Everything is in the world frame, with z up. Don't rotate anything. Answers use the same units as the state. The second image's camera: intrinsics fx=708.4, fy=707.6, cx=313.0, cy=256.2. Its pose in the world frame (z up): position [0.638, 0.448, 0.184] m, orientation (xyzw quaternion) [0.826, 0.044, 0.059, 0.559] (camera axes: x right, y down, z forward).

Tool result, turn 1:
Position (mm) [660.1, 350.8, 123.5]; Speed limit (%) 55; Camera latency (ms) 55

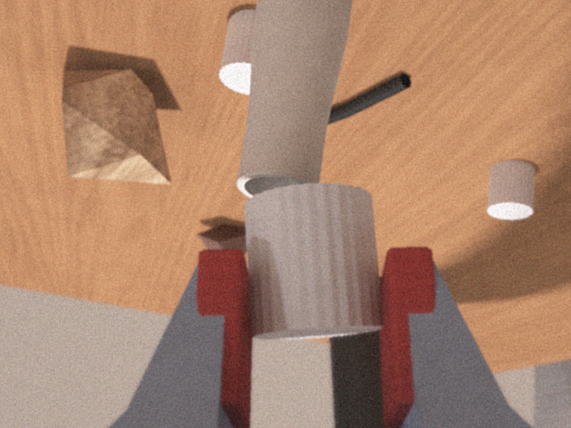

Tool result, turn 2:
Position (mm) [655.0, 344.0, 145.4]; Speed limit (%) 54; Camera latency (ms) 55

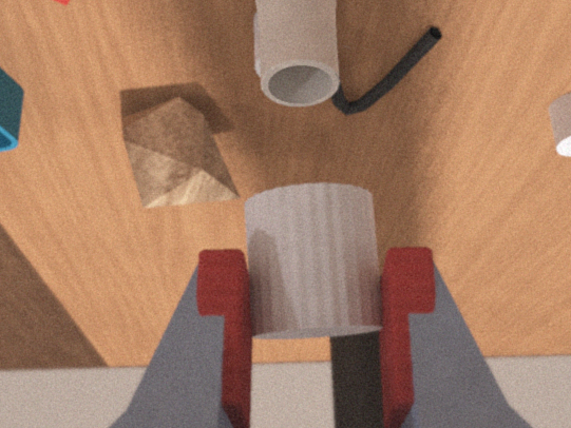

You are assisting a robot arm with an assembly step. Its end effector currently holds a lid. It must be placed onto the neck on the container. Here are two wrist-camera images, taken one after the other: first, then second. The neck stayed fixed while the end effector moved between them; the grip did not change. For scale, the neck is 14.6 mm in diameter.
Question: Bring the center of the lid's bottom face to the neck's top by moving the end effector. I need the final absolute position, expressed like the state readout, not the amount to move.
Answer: [655.4, 339.4, 119.2]

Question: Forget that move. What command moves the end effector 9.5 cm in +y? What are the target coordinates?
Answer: [655.0, 439.0, 145.4]

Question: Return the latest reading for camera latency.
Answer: 55 ms
